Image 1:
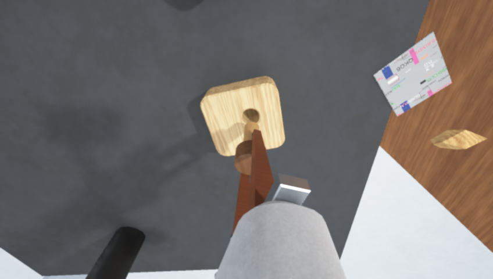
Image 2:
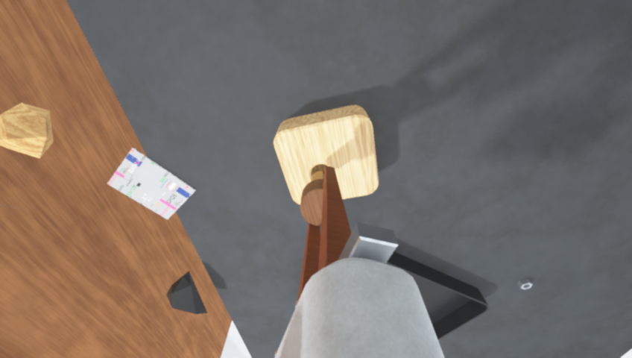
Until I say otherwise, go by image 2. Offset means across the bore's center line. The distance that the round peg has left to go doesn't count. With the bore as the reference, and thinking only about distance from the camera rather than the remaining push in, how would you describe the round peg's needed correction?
Further from the camera
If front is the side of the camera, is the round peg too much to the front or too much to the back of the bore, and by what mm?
Too much to the front, 3.5 mm.
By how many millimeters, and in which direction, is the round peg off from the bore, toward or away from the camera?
3.5 mm toward the camera
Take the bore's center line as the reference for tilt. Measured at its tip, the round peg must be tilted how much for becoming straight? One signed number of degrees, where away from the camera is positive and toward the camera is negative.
-11°
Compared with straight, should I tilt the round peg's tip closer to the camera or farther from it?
Closer to the camera.
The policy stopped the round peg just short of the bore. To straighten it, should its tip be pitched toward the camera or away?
Its tip should be pitched toward the camera.
